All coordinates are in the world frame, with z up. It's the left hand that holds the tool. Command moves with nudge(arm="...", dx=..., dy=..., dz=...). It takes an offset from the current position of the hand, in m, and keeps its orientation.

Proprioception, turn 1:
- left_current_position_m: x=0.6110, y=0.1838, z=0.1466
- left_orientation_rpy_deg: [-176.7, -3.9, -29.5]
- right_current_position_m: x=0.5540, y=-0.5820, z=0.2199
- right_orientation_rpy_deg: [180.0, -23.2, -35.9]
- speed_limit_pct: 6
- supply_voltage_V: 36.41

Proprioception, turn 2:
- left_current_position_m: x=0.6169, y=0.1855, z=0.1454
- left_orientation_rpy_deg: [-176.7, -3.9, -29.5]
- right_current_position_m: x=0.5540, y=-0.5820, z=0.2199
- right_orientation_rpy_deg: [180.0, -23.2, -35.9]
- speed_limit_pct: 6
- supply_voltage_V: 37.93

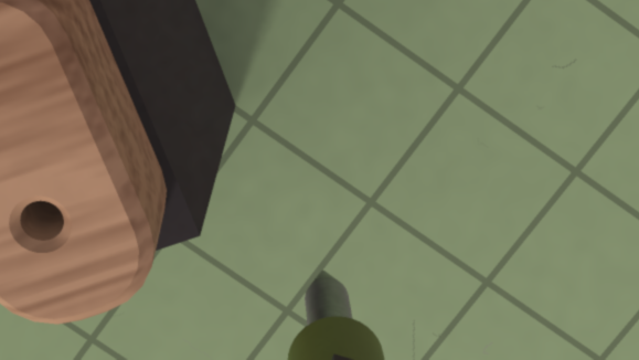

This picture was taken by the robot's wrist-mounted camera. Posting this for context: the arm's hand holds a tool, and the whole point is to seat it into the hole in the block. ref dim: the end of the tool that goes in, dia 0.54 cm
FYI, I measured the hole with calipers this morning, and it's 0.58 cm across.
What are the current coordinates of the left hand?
x=0.6169, y=0.1855, z=0.1454
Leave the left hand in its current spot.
nudge(arm="left", dx=0.0000, dy=0.0000, dz=0.0000)
